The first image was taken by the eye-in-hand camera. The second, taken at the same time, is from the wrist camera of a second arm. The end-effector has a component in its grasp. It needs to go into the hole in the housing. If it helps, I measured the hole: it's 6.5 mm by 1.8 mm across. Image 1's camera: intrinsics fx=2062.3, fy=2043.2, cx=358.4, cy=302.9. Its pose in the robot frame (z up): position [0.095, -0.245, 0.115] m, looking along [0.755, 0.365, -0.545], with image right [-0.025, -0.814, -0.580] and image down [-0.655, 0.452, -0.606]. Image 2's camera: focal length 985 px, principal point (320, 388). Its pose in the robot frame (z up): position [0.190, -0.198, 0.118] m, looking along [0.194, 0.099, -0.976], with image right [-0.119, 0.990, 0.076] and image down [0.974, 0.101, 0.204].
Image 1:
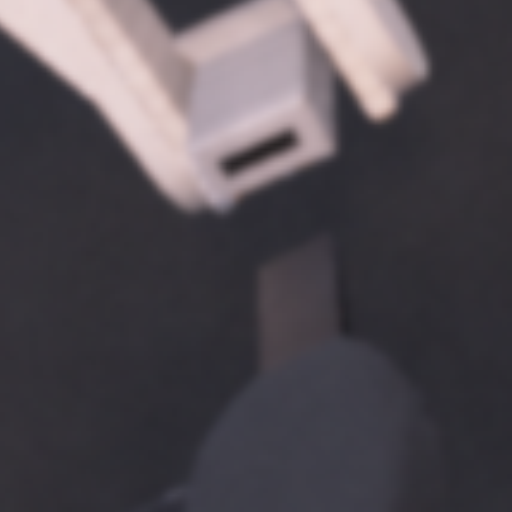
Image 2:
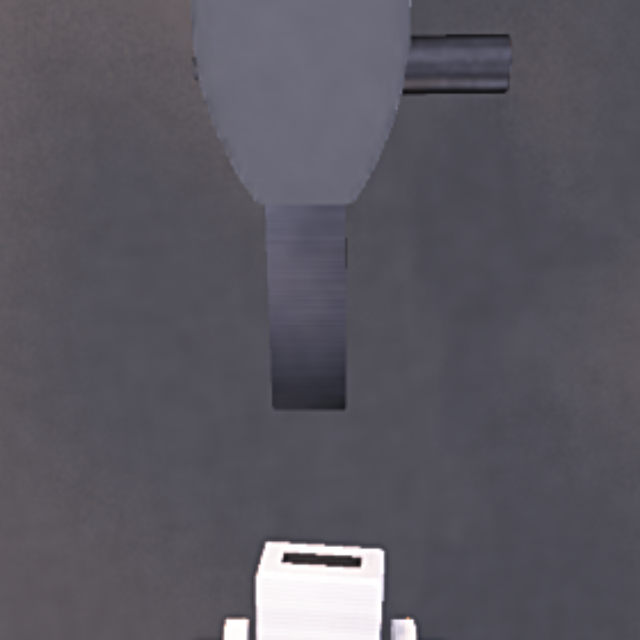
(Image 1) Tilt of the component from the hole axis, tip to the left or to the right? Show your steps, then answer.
Tip at (298, 255)
30 mm back along its center line: (315, 497)
If it were straight, that would be at (294, 491)
The difference has a component of 21.8 px to the right
At about 17.35 px/mm, that's 21.8 / 17.35 = 1.3 mm
Its tail end leans asin(1.3 / 30) = 2° that way, so its tip points to the left
Answer: left
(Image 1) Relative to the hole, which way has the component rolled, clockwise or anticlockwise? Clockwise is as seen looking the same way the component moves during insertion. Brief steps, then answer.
Across its tip, its midline runs from (262, 275) to (334, 236)
Matched to the hole, that would run from (261, 273) to (336, 238)
So it's rolled about 4° anticlockwise
Answer: anticlockwise
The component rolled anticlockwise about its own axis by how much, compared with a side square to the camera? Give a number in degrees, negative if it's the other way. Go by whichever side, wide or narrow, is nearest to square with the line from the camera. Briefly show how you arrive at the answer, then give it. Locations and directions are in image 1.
Across its tip, its midline runs from (262, 275) to (334, 236)
Square to the camera, that would run from (256, 258) to (340, 253)
So it's rolled about 27° anticlockwise
Answer: 27
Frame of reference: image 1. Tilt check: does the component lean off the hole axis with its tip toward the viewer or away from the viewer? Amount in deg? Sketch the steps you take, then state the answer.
Tip at (298, 255)
30 mm back along its center line: (315, 497)
If it were straight, that would be at (294, 491)
The difference has a component of 5.6 px away from the viewer
At about 14.36 px/mm, that's 5.6 / 14.36 = 0.4 mm
Its tail end leans asin(0.4 / 30) = 1° that way, so its tip points toward the viewer
Answer: toward, 1 degree
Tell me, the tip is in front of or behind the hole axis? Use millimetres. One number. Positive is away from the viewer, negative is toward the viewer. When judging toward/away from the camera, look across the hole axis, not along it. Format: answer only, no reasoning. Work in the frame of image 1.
2.6
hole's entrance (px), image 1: (259, 153)
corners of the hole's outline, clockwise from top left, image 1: (215, 160), (292, 125), (303, 145), (226, 180)
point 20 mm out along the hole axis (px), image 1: (251, 276)
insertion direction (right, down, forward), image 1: [-0.02, -0.48, 0.88]
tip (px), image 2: (309, 407)
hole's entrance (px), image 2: (321, 559)
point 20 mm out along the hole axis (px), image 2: (325, 325)
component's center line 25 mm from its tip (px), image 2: (303, 81)
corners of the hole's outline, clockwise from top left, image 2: (283, 551), (362, 556), (361, 568), (280, 563)
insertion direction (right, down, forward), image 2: [-0.01, 0.93, 0.38]
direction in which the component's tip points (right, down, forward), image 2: [0.02, 0.94, 0.35]
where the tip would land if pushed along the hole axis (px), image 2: (308, 535)
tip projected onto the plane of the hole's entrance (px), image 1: (299, 185)
